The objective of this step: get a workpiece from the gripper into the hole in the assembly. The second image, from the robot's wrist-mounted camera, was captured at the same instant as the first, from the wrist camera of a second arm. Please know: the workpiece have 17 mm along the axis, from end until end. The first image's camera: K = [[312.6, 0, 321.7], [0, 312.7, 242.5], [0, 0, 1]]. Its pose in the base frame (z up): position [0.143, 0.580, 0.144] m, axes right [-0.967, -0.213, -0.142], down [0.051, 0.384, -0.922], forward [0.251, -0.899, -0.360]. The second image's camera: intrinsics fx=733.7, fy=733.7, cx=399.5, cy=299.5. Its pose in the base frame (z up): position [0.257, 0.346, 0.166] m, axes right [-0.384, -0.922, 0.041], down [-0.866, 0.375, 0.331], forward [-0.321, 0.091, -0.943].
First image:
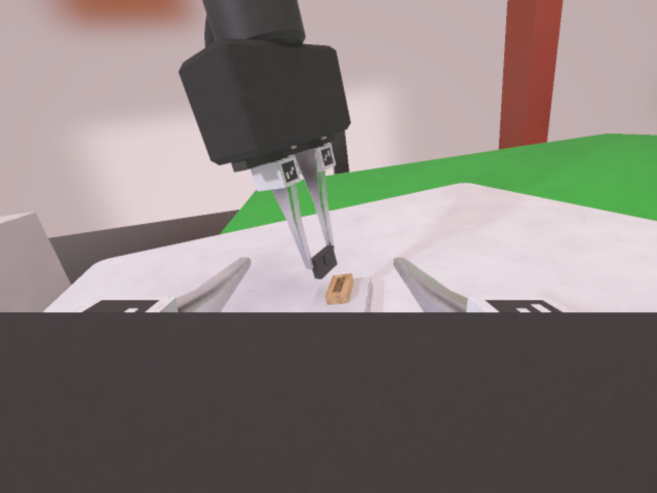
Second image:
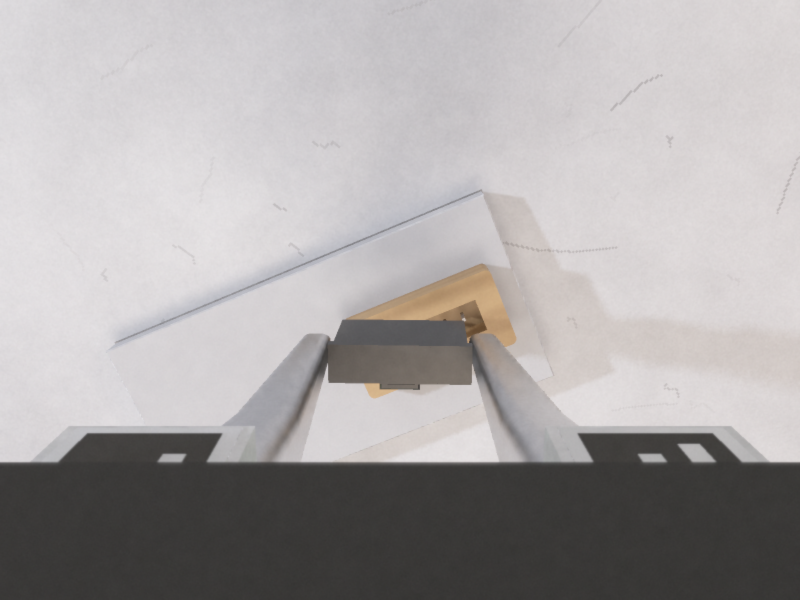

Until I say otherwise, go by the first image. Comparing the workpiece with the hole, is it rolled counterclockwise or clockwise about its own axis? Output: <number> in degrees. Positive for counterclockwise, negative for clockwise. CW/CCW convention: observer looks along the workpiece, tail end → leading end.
-23

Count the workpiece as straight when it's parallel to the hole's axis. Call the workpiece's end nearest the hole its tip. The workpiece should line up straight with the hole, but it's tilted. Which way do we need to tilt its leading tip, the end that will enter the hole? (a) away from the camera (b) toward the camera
b

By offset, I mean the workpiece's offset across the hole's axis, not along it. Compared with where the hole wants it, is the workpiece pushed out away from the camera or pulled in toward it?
Pulled in

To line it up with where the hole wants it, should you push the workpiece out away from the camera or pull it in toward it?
Push out

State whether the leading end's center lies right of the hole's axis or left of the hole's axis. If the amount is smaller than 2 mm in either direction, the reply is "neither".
Left

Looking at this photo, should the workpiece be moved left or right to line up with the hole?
It should be moved right.

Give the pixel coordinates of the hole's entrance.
(339, 284)

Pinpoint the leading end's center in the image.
(326, 271)

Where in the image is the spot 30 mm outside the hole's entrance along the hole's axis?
(330, 251)

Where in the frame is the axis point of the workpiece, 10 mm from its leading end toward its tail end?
(323, 260)

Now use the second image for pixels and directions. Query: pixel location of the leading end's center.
(403, 335)

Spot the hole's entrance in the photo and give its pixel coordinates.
(428, 335)

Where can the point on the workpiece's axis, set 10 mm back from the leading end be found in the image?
(401, 352)

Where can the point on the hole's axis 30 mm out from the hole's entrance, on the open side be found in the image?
(435, 383)

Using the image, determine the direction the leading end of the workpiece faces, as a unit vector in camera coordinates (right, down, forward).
[0.04, -0.26, 0.97]

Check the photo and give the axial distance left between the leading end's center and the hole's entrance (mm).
15

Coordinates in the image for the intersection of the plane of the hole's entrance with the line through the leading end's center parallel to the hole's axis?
(402, 316)

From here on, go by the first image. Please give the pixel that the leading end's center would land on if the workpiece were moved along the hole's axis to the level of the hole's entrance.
(330, 287)
